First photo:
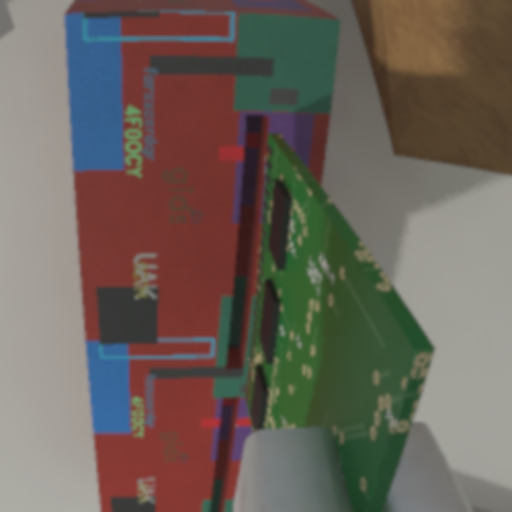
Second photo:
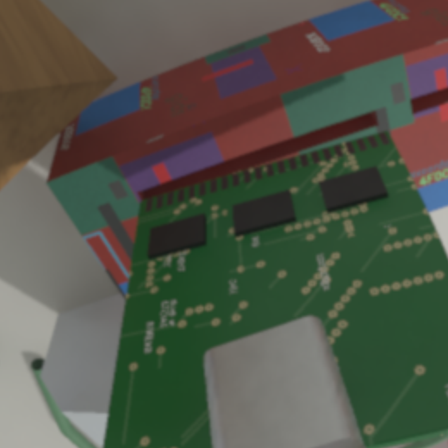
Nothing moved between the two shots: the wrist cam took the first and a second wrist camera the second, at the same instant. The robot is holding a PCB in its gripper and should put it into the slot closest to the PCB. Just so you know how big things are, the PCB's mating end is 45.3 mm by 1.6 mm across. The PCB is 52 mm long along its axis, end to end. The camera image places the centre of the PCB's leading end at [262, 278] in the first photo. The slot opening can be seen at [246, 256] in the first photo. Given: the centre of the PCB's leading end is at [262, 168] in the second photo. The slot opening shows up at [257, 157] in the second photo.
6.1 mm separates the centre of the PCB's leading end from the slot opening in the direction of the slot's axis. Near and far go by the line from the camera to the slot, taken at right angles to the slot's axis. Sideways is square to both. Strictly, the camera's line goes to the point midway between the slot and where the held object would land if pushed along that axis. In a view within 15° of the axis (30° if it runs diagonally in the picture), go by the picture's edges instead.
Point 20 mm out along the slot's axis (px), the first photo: [267, 334]
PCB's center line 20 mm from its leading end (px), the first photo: [288, 354]
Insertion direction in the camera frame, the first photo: [-0.01, -0.60, 0.80]
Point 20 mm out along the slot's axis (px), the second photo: [278, 226]
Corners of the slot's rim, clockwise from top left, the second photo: [136, 192], [375, 109], [379, 125], [143, 205]
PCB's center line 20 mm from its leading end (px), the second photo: [273, 248]
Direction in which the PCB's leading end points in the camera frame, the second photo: [0.12, -0.70, 0.71]
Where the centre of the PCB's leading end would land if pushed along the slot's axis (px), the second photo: [256, 150]
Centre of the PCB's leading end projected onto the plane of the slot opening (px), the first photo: [255, 257]
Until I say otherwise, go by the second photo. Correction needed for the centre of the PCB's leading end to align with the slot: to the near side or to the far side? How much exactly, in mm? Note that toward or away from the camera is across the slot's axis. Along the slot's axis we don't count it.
Far side, 2 mm
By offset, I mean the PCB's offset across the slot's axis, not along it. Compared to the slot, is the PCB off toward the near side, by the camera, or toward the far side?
Toward the near side, 2 mm.
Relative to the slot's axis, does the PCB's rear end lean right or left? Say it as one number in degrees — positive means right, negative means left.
-5
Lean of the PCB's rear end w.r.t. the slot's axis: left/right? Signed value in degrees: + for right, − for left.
-5
